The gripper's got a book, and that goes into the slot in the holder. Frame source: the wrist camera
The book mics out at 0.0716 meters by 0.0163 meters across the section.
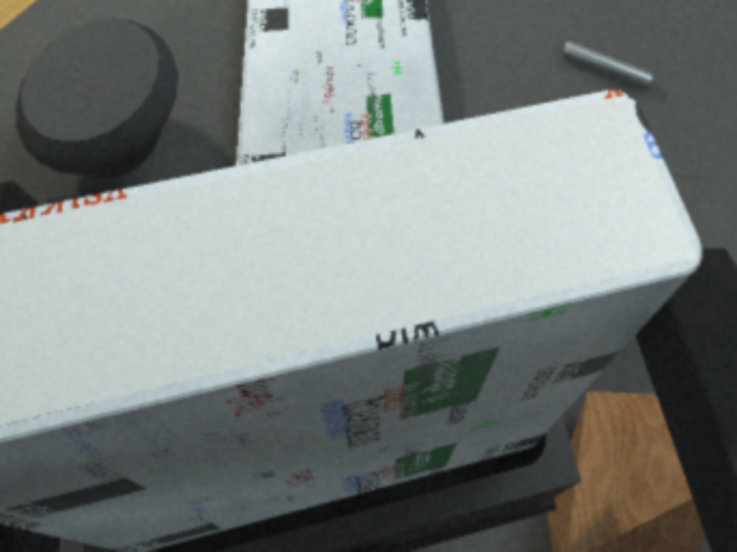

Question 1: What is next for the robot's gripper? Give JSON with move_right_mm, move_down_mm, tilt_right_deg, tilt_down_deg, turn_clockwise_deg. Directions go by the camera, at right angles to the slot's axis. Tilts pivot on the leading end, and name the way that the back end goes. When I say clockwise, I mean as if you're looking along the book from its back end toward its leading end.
{"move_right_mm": -0.8, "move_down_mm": 0.2, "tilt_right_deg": 0, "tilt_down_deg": 0, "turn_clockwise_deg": 0}
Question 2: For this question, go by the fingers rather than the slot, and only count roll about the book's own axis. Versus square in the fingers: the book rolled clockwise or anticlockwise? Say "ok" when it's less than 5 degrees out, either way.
Anticlockwise
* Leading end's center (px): [333, 436]
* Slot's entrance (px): [329, 438]
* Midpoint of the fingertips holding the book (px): [301, 299]
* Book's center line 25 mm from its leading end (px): [326, 411]
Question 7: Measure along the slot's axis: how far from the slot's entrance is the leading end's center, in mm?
Hard to tell from nearly end-on: roughly 0 to 9 mm. A look from the side would help.
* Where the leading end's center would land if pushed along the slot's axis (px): [333, 437]
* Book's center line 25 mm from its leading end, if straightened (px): [324, 412]
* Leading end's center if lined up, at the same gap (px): [328, 437]
